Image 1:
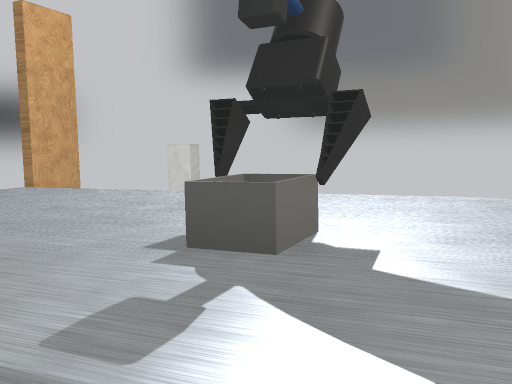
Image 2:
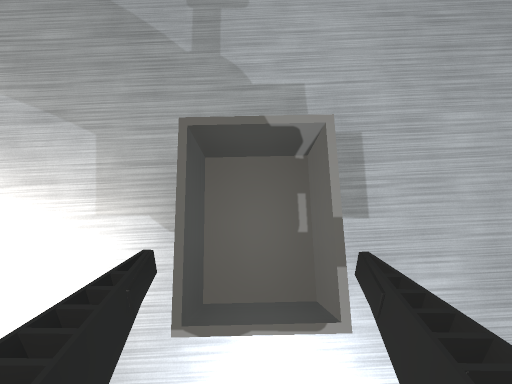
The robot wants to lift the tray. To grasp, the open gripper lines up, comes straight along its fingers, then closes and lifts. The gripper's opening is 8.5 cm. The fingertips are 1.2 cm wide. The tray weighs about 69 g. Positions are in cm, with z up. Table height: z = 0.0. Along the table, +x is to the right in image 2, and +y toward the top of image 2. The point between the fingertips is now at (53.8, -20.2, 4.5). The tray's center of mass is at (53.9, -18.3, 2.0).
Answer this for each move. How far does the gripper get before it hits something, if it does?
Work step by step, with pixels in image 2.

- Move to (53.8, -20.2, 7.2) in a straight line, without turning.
Path of the gripper's tip: (255, 262) to (255, 265)
Height above the table: 4.5 cm to 7.2 cm
Nothing is in the way.
Answer: All the way
